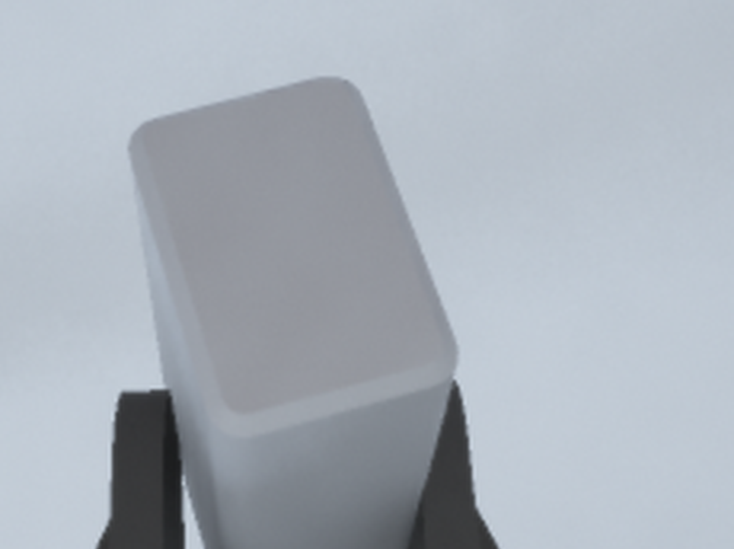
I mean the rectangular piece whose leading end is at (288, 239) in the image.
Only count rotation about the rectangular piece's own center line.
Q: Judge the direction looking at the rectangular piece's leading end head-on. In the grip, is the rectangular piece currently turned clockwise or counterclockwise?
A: counterclockwise
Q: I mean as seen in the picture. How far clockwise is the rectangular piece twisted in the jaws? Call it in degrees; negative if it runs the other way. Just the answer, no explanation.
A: -15
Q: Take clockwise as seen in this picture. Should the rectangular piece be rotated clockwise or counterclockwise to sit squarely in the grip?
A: clockwise
